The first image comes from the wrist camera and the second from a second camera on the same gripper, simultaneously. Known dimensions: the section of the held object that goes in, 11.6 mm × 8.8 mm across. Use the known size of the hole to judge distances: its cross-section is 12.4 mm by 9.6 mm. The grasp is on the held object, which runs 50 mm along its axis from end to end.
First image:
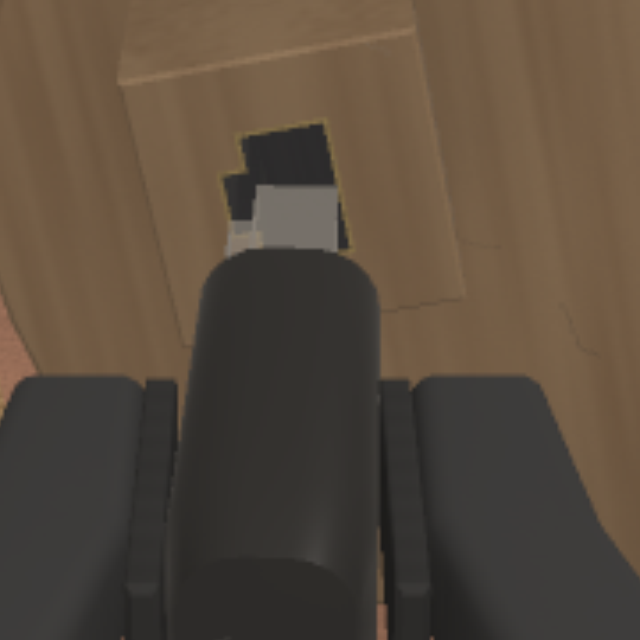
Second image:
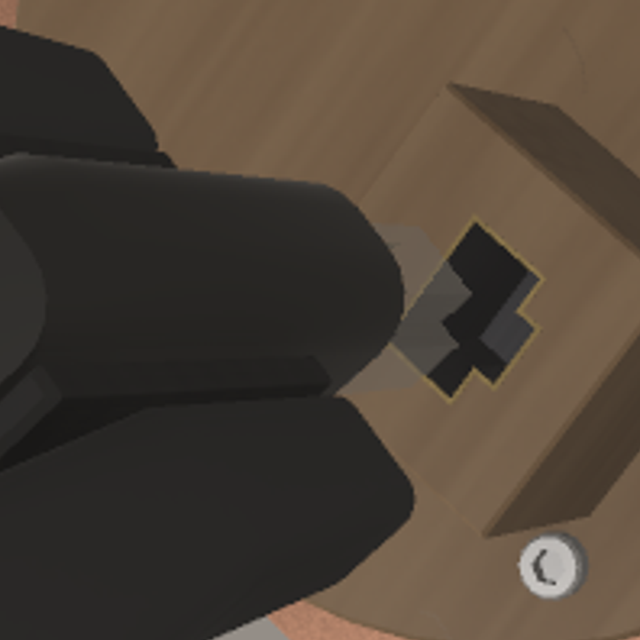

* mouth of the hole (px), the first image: (295, 193)
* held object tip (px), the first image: (297, 247)
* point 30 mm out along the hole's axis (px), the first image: (297, 374)
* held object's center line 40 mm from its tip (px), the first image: (273, 551)
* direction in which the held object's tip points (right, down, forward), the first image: [0.05, -0.39, 0.92]
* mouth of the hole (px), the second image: (463, 310)
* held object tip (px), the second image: (392, 309)
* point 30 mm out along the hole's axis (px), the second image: (233, 308)
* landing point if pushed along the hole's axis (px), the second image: (460, 310)
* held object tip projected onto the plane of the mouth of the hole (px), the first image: (296, 192)
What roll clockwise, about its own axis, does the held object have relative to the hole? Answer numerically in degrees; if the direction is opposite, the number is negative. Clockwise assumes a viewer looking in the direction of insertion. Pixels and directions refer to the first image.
11.1
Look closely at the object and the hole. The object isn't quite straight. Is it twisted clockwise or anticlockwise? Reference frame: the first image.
clockwise
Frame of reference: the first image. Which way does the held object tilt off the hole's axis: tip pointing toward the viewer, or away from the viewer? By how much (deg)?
toward, 2.0°
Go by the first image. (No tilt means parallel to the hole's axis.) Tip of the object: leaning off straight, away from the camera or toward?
Toward
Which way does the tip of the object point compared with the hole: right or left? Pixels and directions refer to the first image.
Right
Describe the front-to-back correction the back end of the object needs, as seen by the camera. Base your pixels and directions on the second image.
Leaning away from the camera
